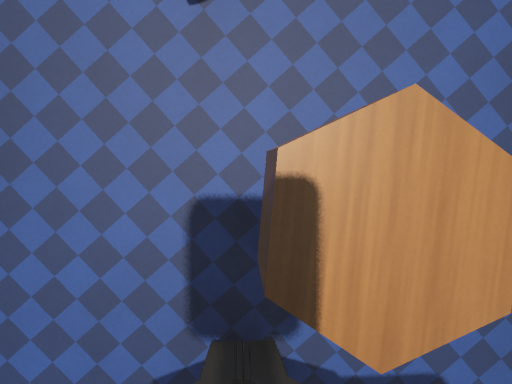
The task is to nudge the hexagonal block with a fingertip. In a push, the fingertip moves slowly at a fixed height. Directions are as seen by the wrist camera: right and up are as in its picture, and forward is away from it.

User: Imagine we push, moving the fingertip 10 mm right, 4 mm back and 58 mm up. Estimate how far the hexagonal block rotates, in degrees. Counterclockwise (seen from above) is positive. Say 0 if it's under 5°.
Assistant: -33
